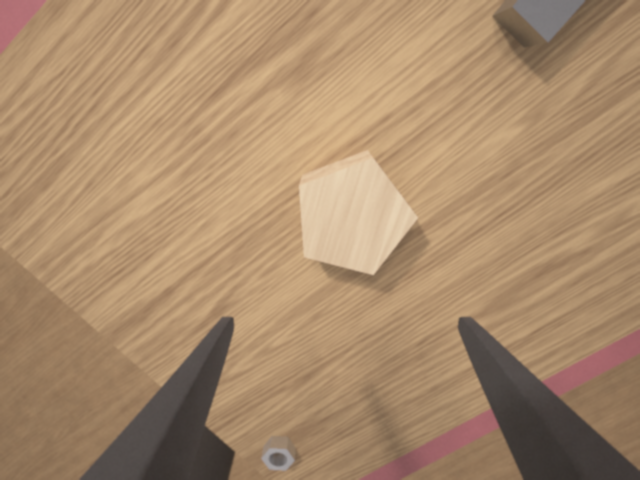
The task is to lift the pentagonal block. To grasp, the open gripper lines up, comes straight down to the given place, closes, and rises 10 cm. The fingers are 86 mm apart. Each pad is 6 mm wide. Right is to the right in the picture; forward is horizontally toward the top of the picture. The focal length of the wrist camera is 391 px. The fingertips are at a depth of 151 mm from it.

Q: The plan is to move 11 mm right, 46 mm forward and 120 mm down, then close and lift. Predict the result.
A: A finger catches its edge, and pushes it aside.

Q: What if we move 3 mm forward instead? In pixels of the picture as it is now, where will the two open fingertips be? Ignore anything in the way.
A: (233, 315) and (459, 315)

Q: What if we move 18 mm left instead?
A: (188, 321) and (411, 322)

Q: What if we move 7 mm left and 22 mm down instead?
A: (230, 294) and (427, 294)

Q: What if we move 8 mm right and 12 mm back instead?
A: (256, 348) and (474, 348)
